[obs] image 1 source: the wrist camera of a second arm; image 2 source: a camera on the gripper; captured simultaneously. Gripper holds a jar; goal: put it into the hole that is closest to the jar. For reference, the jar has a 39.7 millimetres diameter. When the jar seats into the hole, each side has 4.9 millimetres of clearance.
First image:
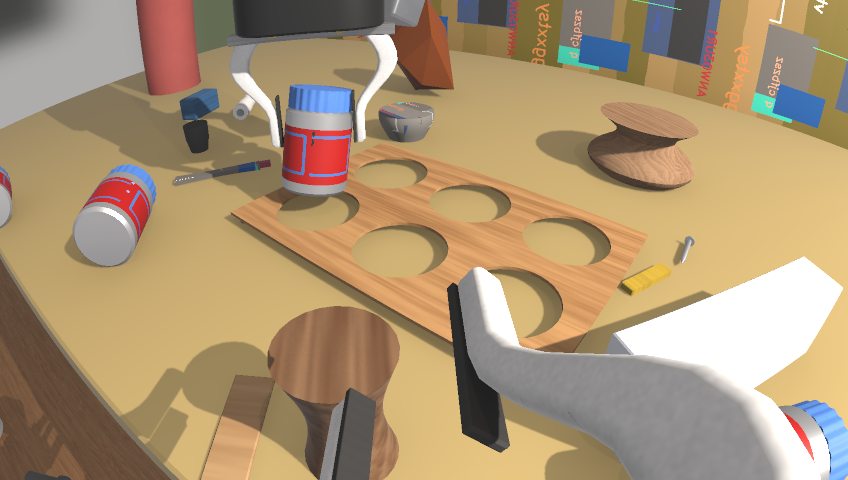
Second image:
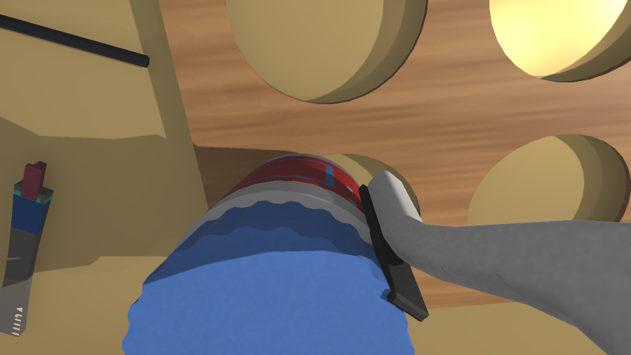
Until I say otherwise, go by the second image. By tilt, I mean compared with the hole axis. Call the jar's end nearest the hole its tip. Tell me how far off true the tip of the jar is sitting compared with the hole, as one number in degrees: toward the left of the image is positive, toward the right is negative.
-2°

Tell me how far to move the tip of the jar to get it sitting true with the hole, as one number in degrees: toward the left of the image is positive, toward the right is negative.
2°

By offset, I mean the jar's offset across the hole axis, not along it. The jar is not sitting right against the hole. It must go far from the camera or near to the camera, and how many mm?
Far from the camera, by 7.5 mm.

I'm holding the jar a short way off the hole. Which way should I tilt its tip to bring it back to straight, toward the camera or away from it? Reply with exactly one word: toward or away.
toward

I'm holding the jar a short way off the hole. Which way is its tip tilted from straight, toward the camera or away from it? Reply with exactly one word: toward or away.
away

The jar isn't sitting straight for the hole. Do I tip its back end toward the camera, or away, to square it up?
Away

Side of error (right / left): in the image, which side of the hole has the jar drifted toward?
Left

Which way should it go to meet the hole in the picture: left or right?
Right

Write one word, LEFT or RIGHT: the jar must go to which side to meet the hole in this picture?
RIGHT
